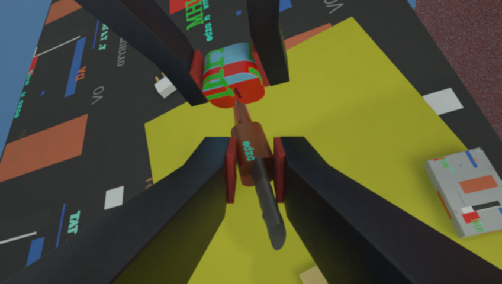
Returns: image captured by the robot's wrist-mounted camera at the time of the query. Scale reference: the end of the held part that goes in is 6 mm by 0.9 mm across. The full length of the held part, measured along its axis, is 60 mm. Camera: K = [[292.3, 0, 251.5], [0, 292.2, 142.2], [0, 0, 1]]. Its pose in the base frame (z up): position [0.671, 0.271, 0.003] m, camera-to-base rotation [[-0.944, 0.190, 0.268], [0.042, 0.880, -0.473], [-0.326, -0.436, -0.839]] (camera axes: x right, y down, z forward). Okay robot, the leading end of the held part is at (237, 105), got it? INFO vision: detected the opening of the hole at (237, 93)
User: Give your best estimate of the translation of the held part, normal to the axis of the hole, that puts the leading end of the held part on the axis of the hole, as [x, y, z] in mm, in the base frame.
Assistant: [-1.0, -0.1, 2.3]

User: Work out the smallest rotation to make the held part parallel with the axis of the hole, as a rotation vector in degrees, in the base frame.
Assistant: [-14, 0, -16]

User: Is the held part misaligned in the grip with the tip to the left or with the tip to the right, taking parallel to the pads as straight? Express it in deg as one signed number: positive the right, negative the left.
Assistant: -12

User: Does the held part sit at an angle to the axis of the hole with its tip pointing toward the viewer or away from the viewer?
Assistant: away

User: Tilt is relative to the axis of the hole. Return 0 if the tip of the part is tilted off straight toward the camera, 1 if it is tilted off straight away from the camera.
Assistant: 1
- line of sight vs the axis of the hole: 51°
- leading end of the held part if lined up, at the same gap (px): (237, 101)
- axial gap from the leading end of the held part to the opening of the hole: 4 mm
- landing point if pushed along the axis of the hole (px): (237, 97)
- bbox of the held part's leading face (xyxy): [235, 98, 238, 111]
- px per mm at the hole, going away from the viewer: 1.6

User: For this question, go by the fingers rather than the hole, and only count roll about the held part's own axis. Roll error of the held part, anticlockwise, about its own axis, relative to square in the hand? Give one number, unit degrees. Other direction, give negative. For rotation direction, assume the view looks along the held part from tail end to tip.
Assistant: 2

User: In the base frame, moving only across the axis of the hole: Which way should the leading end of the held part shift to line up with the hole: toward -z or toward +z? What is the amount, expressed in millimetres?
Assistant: 2 mm +z
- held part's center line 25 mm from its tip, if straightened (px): (238, 161)

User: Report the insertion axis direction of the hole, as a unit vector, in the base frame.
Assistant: [0.00, -1.00, -0.02]
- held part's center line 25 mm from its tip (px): (250, 146)

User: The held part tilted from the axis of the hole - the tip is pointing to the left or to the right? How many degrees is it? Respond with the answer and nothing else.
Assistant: 10° left

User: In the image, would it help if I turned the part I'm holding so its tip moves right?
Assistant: Yes
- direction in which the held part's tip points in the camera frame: [-0.21, -0.65, 0.73]
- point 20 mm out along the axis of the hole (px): (237, 136)

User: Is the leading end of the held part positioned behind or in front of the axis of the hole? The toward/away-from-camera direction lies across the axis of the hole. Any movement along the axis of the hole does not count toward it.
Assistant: behind
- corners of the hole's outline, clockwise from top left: (232, 89), (236, 88), (242, 98), (238, 99)
